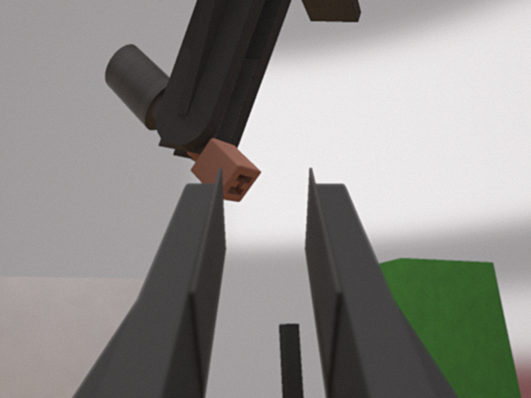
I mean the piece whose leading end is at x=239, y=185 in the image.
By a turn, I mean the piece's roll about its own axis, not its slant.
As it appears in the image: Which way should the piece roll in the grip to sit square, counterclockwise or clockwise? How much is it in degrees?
13 degrees clockwise
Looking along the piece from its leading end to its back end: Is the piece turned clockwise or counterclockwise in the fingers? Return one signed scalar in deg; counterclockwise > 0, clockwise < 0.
13
